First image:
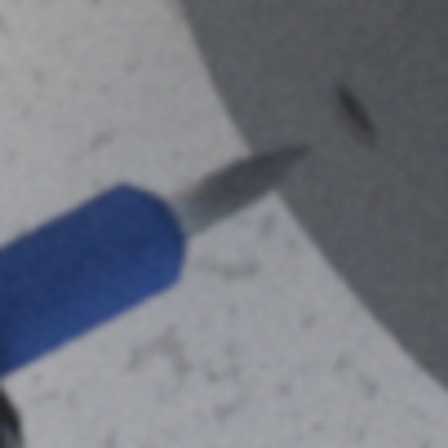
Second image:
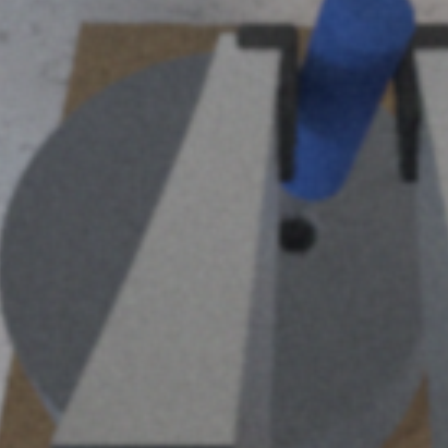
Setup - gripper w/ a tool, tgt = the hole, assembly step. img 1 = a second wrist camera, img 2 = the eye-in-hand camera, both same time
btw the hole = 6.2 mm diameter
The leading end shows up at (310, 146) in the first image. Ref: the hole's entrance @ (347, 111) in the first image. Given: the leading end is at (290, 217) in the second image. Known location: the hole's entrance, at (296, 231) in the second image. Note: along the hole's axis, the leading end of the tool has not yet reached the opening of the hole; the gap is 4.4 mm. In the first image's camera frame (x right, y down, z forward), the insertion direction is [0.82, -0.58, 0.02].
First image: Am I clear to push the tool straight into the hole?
No. Tilt the tool's rear end 7° down in the image and 9° farther from the camera, pivoting on its leading end. Then push it straight in.
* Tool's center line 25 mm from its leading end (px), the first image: (64, 278)
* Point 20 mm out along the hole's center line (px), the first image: (161, 243)
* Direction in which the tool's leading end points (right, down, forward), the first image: [0.88, -0.46, 0.15]
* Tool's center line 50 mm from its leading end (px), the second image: (364, 24)
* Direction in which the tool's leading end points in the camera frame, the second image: [-0.18, 0.58, 0.79]
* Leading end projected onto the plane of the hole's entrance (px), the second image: (291, 231)
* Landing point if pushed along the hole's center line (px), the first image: (351, 118)
